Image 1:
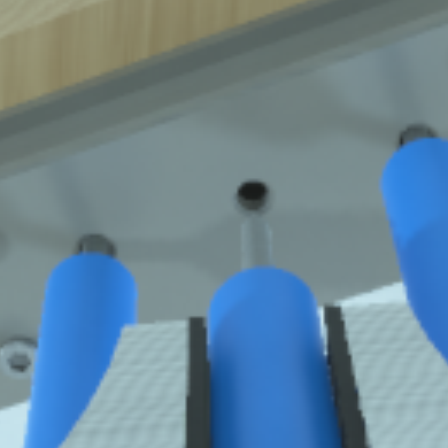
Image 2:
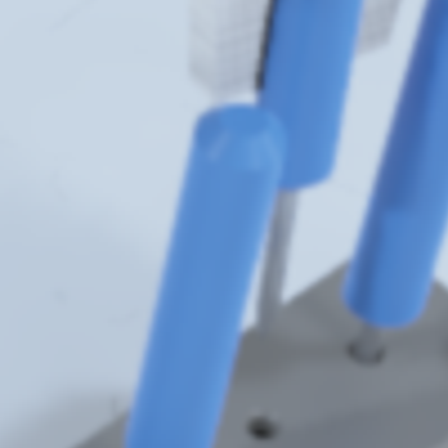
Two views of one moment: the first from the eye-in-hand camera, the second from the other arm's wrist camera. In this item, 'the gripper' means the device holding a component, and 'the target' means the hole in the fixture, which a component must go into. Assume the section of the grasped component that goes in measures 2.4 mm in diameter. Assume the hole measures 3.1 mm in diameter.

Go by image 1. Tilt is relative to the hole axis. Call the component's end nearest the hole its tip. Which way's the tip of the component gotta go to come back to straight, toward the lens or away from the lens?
Toward
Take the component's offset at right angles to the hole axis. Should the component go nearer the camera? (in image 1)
No
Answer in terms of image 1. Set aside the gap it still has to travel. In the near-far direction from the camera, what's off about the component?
It's too near the camera.
